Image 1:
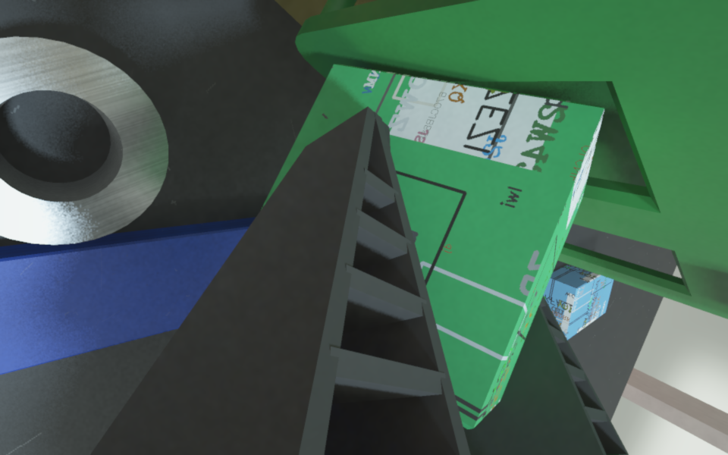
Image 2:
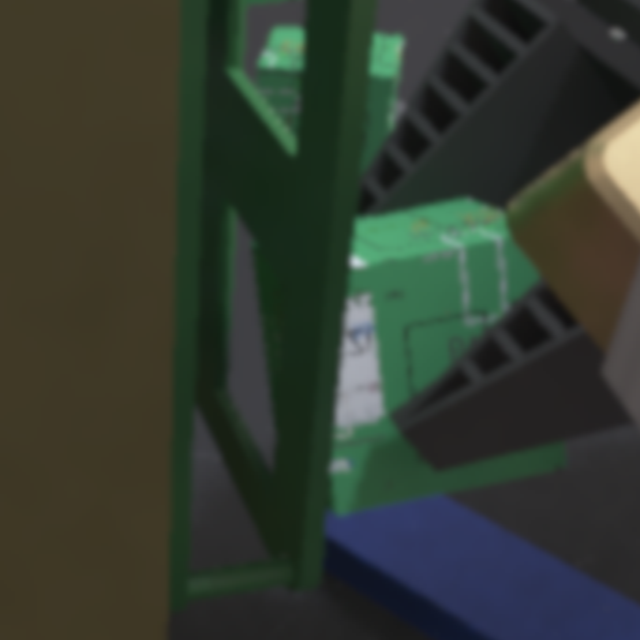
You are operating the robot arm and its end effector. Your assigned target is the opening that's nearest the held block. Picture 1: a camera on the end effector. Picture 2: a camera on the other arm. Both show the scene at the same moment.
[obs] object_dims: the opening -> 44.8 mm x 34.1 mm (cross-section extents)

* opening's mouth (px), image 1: (498, 142)
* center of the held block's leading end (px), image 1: (465, 132)
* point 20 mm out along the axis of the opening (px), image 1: (451, 235)
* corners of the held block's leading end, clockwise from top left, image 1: (339, 63), (600, 106), (580, 194), (396, 146)
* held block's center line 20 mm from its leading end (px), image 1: (421, 230)
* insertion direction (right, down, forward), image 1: [0.46, -0.89, 0.05]
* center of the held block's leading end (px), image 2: (289, 373)
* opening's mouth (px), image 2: (265, 342)
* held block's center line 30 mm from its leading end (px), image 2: (450, 340)
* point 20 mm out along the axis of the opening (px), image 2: (370, 327)
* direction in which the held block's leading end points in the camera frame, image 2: [-0.98, 0.19, -0.07]
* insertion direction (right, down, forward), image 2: [-0.98, 0.14, -0.12]
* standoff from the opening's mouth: 2.2 mm
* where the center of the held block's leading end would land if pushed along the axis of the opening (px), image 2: (277, 375)
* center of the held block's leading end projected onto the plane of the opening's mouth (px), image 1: (470, 122)
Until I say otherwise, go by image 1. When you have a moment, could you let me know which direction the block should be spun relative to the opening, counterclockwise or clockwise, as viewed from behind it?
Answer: Counterclockwise
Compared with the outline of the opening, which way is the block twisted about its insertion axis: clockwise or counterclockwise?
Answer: It's twisted clockwise.
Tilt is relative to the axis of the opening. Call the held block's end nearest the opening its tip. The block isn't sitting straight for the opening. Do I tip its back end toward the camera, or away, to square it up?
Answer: Away
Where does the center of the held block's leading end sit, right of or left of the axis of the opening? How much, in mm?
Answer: left, 6.2 mm
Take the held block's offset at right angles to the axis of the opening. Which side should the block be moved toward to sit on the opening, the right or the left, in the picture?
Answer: right
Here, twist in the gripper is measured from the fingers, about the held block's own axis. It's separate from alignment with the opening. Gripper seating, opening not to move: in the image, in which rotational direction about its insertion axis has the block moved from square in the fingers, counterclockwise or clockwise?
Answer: Clockwise
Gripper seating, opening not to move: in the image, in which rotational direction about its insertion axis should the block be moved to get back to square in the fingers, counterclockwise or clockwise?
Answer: Counterclockwise
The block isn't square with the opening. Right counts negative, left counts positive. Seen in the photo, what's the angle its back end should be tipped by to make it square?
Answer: 3°
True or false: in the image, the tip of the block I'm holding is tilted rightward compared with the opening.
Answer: False
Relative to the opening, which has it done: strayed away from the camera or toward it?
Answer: toward
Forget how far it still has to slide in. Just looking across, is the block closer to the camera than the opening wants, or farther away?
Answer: closer
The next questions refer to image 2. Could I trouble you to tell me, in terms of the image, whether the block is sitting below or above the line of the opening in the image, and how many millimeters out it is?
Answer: Below, 6.1 mm
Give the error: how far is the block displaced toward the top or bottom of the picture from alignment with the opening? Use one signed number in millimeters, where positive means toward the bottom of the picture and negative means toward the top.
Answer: +6.1 mm
